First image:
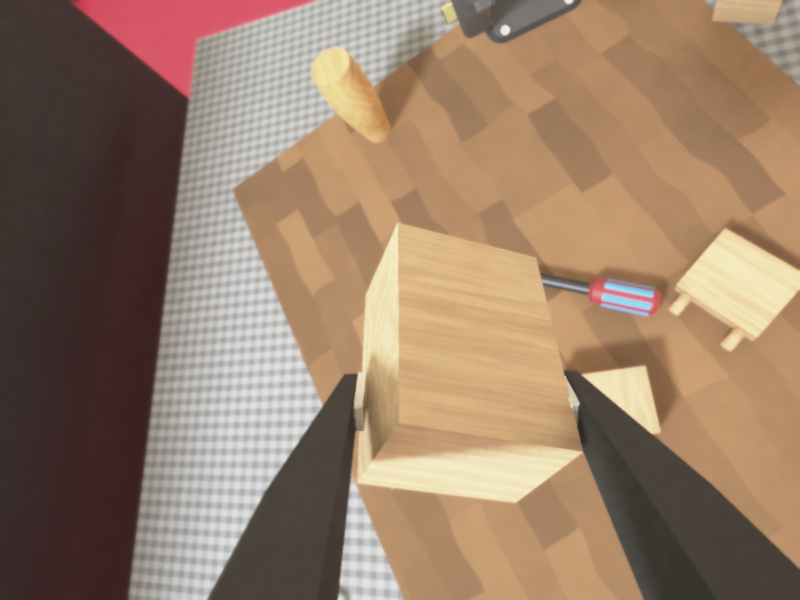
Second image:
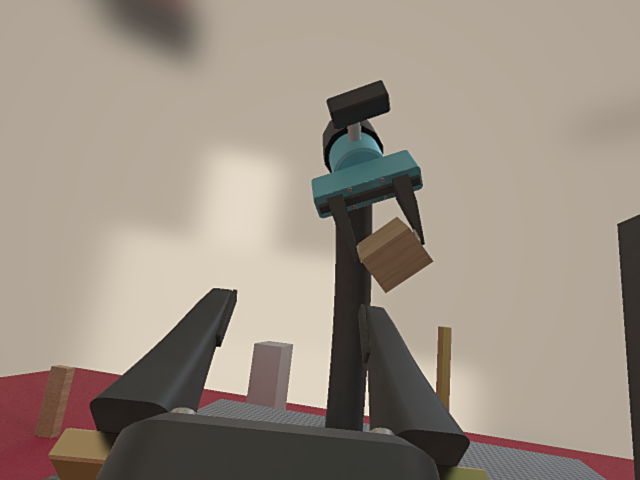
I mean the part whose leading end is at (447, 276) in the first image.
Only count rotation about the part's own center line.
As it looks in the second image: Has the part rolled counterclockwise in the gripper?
yes
